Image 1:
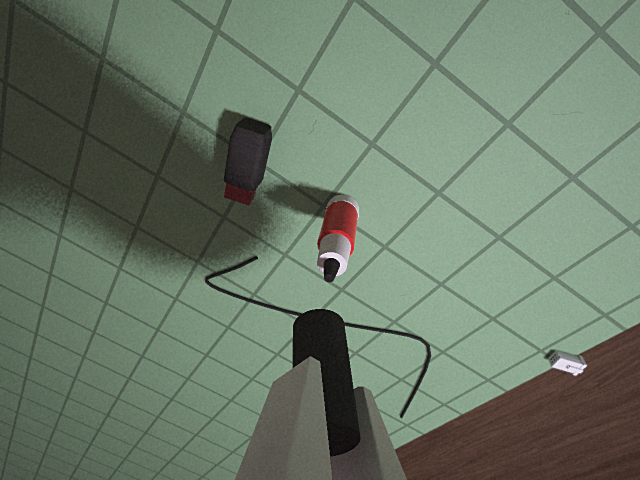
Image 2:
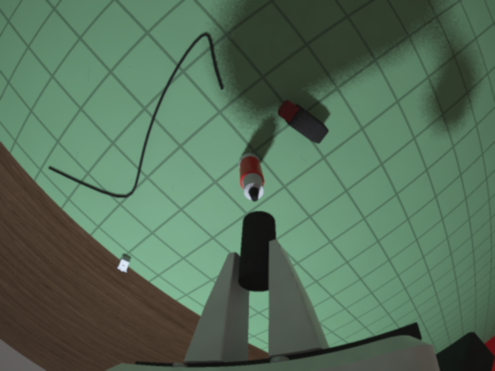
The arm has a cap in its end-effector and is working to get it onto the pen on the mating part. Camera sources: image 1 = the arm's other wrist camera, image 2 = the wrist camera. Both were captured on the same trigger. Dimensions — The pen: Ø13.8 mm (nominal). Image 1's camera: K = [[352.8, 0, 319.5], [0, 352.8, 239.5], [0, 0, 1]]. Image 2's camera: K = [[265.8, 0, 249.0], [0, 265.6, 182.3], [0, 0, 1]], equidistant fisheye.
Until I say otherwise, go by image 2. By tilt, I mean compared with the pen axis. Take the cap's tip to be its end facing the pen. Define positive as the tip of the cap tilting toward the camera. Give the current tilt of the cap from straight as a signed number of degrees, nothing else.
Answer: 10

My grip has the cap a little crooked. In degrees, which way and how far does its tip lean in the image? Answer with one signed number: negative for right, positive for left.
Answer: -7°

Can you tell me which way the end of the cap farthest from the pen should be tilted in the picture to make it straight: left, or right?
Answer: Right

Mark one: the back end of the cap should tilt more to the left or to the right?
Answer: right
